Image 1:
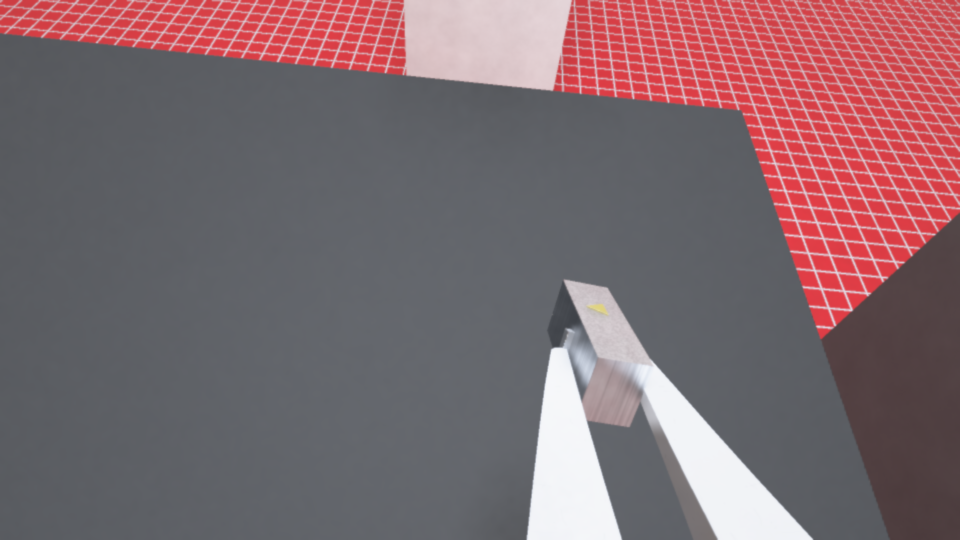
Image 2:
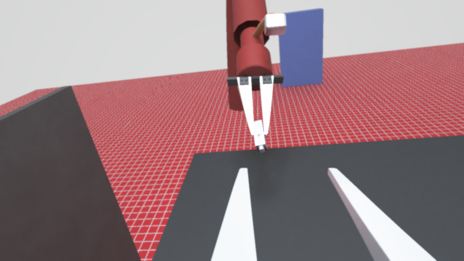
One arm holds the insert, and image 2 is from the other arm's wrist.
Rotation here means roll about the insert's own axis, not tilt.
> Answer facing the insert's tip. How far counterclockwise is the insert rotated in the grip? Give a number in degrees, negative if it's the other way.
+13
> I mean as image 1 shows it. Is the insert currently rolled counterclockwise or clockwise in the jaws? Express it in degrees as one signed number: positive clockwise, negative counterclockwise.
+13
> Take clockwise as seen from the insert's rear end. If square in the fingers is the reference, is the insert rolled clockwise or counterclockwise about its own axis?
Clockwise
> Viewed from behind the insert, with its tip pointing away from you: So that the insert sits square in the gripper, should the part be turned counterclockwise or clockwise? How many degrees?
Counterclockwise, 13°
